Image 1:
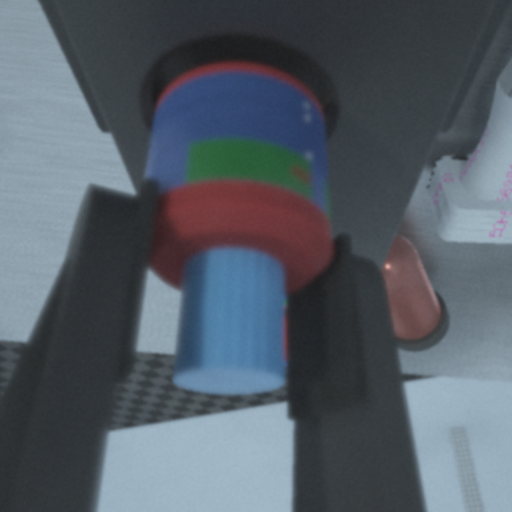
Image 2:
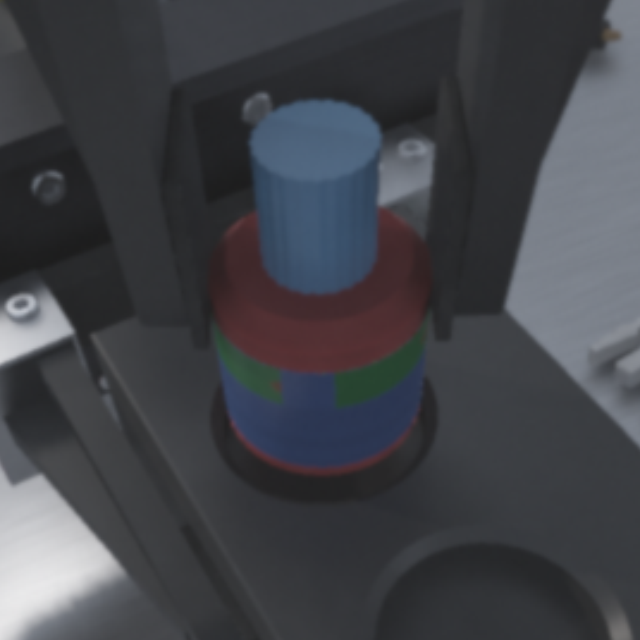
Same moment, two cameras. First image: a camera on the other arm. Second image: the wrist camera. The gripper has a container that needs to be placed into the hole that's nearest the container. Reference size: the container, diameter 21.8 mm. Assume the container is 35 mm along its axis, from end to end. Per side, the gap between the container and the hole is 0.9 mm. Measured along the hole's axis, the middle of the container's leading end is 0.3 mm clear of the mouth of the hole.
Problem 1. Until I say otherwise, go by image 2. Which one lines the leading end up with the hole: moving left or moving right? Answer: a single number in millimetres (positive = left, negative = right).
0.0
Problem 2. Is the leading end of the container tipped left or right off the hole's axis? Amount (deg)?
0 deg
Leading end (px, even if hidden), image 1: (241, 116)
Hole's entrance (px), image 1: (240, 115)
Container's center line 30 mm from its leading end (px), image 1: (230, 336)
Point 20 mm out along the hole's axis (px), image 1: (234, 248)
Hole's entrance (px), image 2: (323, 411)
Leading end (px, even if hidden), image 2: (323, 408)
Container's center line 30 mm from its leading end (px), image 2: (316, 186)
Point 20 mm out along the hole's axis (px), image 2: (319, 279)
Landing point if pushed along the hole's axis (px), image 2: (323, 410)
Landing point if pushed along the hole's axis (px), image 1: (241, 114)
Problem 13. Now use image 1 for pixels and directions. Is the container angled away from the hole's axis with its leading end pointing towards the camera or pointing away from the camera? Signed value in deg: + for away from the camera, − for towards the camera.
0
